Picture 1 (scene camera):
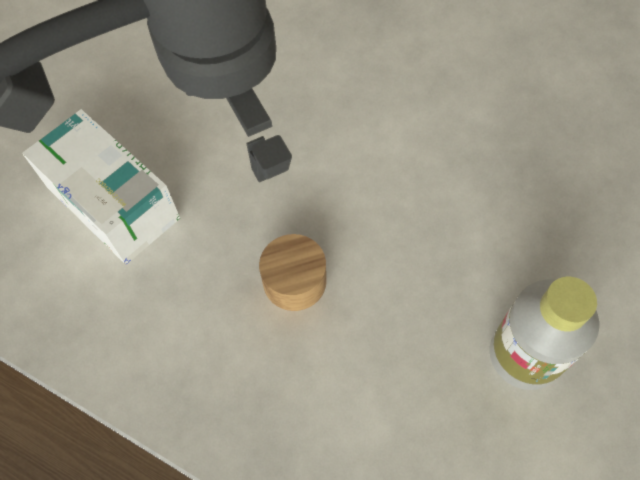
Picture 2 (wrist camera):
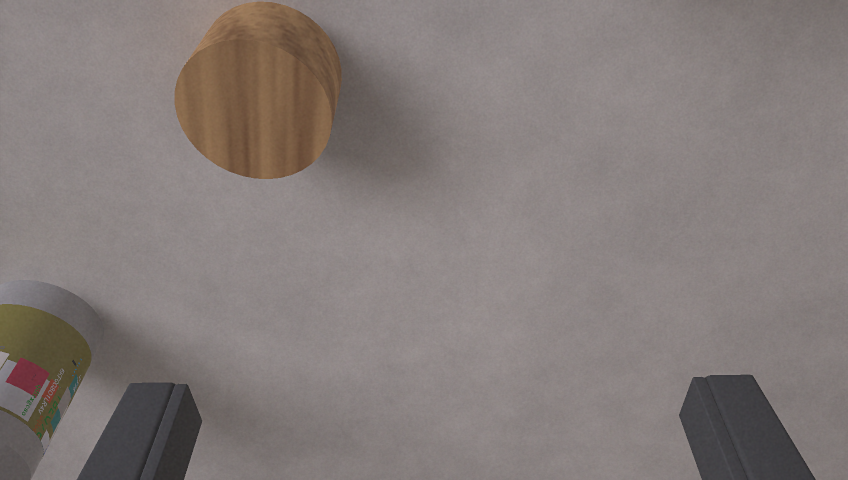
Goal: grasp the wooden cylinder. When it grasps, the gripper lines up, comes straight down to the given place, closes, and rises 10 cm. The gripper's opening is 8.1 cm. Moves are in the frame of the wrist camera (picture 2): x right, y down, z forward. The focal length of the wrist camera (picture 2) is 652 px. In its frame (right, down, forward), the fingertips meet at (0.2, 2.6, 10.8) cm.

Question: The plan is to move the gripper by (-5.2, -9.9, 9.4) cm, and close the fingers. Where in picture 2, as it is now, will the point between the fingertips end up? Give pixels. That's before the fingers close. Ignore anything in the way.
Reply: (263, 6)

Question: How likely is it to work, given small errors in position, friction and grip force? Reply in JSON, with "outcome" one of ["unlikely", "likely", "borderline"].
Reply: {"outcome": "unlikely"}

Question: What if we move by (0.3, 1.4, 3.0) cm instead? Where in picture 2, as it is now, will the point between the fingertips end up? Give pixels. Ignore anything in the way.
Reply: (451, 431)

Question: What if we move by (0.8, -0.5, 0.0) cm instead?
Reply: (484, 369)

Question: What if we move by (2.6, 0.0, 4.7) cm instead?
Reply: (542, 350)

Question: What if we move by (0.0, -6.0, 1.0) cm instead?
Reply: (437, 56)

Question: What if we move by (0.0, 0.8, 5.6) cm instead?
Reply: (433, 374)

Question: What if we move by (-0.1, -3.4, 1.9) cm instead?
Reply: (429, 202)
